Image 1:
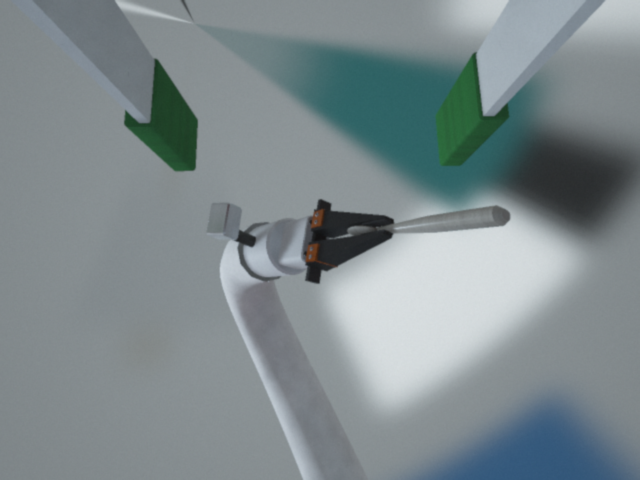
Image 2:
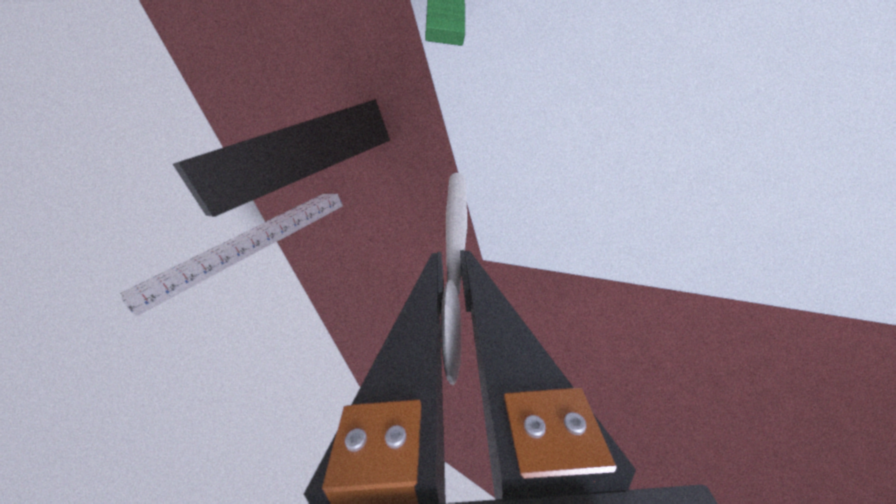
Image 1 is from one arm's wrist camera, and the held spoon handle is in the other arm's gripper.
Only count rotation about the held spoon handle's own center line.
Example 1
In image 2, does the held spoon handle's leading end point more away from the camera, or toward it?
Away
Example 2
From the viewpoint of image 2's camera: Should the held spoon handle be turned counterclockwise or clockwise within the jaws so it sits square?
Clockwise
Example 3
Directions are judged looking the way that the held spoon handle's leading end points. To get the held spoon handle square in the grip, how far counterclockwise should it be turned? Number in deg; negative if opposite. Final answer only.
-5
